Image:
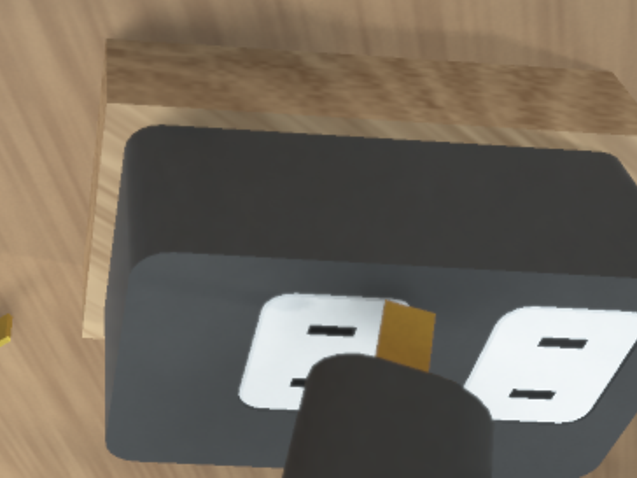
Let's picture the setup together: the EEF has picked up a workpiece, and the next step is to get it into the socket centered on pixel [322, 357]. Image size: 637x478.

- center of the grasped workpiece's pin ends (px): x=400, y=339
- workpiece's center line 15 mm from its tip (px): x=386, y=433
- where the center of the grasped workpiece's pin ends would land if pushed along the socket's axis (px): x=384, y=293

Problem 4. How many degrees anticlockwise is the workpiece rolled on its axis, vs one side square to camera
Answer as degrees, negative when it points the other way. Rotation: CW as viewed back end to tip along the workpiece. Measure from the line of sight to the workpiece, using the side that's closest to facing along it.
-5

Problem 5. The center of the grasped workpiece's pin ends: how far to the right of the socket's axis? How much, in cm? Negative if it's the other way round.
+1.12

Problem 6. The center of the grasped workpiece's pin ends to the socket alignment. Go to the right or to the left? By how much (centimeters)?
1.12 cm left

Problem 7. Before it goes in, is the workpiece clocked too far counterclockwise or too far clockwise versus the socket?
counterclockwise

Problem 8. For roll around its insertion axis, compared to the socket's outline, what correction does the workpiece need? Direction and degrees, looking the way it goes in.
Clockwise 5°

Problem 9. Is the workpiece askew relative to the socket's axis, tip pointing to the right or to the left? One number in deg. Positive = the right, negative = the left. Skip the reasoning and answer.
+20

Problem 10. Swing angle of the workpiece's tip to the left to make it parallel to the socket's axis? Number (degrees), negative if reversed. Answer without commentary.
+20

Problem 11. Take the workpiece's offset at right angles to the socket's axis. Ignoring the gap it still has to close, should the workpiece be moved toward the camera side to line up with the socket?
No

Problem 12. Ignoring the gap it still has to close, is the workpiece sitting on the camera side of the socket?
Yes

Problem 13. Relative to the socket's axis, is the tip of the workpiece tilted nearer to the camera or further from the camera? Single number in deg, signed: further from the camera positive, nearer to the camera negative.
+8

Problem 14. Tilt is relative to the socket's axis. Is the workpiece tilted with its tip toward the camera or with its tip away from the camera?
It's tilted 8° with its tip away from the camera.
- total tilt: 22 degrees
